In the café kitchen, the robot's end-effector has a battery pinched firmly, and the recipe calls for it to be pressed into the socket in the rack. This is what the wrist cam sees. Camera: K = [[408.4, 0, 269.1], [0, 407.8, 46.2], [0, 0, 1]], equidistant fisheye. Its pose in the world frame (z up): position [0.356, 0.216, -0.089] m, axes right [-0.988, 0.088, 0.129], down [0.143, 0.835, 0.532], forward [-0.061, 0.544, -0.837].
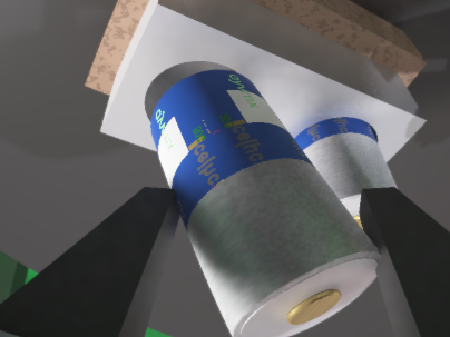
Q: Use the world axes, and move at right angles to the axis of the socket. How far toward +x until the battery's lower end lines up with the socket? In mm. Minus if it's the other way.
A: 3
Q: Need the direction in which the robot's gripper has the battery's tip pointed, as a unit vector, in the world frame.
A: [0.31, -0.02, -0.95]
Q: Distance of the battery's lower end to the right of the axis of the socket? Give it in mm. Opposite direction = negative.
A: 2
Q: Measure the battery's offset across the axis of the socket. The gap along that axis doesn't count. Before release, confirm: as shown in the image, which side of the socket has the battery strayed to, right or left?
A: Right
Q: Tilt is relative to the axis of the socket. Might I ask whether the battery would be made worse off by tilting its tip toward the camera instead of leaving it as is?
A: No
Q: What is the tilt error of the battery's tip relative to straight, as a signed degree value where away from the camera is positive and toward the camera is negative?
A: +2.4°
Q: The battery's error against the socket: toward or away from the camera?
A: Toward
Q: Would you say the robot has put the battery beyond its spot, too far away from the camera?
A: No
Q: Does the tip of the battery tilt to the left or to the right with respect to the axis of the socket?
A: left
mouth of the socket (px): (200, 107)
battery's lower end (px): (206, 118)
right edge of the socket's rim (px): (255, 107)
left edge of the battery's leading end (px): (150, 129)
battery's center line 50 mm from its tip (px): (287, 262)
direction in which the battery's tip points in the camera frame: [-0.43, -0.48, 0.77]
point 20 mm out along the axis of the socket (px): (200, 153)
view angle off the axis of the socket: 40.6°
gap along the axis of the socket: 12 mm
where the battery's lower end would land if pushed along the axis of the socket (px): (206, 92)
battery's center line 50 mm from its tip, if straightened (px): (212, 280)
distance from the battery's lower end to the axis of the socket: 6 mm
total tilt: 17.9°
